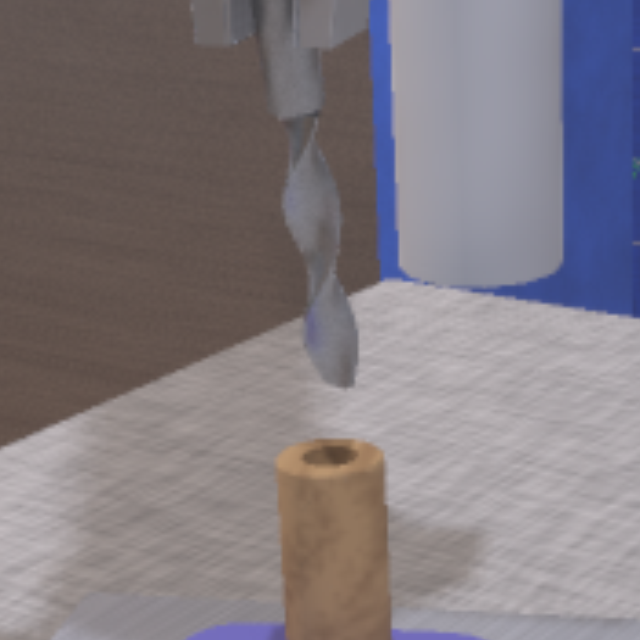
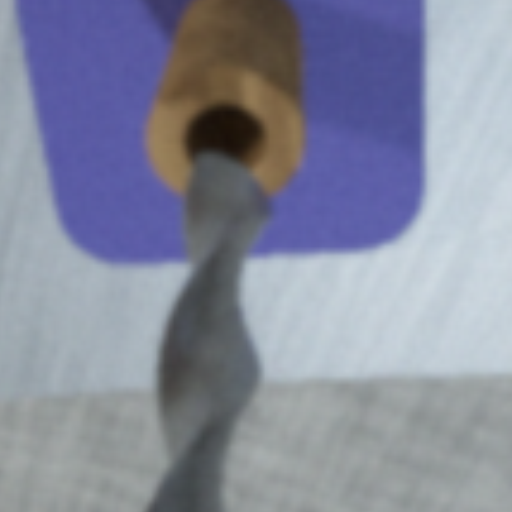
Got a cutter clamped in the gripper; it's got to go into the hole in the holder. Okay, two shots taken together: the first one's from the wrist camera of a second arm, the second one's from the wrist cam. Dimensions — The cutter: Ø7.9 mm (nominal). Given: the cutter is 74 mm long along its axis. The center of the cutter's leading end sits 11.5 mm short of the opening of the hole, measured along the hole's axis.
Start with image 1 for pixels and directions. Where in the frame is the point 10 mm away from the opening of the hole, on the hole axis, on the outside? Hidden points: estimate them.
(326, 390)
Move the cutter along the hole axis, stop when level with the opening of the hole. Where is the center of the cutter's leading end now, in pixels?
(339, 454)
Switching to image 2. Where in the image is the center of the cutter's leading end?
(231, 179)
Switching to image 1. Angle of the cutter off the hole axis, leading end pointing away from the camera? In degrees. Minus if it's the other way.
10
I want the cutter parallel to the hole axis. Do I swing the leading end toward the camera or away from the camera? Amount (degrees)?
10° toward
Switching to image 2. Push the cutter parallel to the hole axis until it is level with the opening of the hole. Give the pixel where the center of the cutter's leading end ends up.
(237, 132)
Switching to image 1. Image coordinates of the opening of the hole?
(330, 456)
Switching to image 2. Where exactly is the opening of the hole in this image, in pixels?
(225, 141)
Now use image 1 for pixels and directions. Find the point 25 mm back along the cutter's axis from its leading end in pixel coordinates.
(313, 218)
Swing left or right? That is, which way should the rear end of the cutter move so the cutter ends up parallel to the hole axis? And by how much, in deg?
5° right
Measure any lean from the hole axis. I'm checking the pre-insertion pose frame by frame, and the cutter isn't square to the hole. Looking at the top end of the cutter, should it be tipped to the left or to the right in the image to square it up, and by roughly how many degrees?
To the right, about 5°
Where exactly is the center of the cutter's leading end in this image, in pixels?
(336, 378)
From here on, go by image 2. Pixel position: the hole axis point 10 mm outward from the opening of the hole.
(219, 182)
